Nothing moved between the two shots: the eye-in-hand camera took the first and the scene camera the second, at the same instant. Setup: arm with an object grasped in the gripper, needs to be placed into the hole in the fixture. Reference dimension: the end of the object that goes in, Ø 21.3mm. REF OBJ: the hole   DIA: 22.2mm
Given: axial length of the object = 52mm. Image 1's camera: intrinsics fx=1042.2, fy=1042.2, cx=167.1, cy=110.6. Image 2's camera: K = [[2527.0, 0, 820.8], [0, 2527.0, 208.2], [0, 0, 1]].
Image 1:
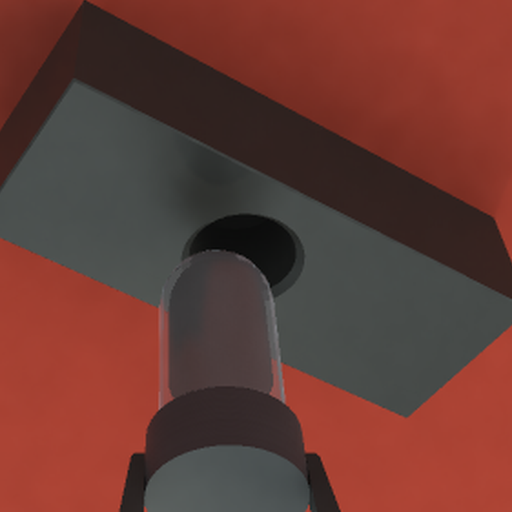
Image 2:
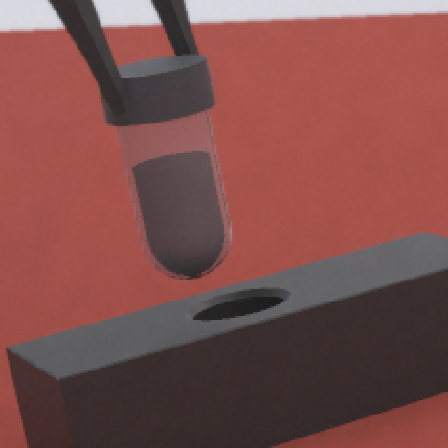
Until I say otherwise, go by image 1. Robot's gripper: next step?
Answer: Move the object 0.0057 m right and 0.0066 m to the far side. Then slide it straight in.

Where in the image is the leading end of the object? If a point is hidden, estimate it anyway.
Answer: [214, 268]

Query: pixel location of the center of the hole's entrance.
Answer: [242, 260]

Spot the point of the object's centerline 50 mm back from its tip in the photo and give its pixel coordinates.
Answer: [226, 490]

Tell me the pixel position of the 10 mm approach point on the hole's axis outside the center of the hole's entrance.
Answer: [245, 295]

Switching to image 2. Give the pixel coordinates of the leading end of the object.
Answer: [194, 276]

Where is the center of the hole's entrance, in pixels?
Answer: [238, 303]

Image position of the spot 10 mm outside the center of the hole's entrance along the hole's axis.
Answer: [230, 264]

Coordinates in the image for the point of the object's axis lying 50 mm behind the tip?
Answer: [153, 73]

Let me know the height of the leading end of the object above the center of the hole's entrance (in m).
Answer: 0.0089 m

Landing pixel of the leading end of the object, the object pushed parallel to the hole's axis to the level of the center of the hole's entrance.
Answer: [201, 312]

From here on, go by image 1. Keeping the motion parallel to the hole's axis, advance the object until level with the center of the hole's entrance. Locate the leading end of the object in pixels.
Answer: [213, 238]

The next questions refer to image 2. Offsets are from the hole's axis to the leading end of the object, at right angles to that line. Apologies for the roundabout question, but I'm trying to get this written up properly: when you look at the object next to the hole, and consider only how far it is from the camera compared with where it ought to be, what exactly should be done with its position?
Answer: Move it farther from the camera
